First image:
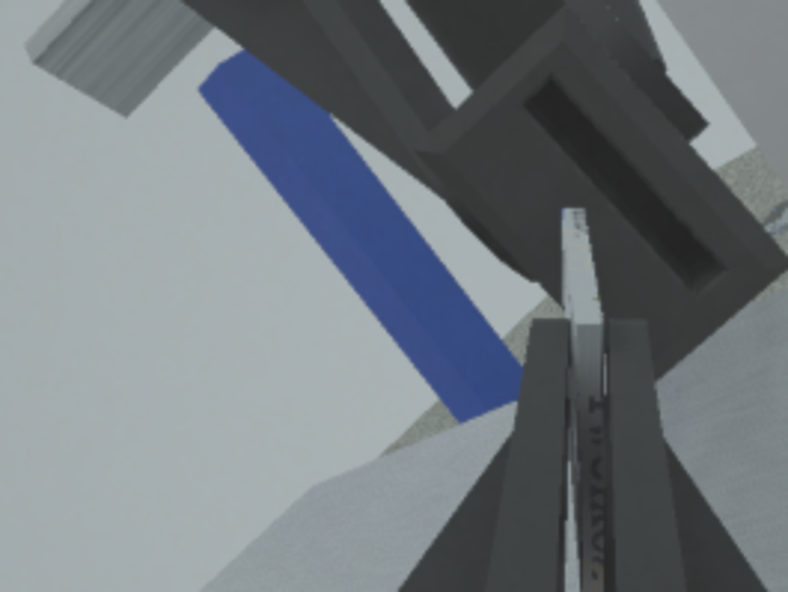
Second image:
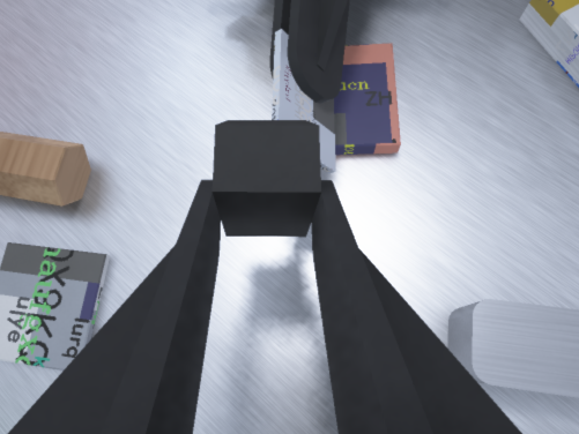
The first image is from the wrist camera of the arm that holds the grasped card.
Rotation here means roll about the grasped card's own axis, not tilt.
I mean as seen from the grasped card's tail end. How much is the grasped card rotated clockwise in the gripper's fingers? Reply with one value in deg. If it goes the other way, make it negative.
-2
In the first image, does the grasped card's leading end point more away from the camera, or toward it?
Away
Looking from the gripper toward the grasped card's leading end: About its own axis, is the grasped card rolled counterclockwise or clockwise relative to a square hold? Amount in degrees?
Counterclockwise, 2°
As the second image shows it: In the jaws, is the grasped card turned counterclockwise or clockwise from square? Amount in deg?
Clockwise, 2°
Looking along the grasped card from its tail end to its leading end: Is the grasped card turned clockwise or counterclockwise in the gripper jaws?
Counterclockwise
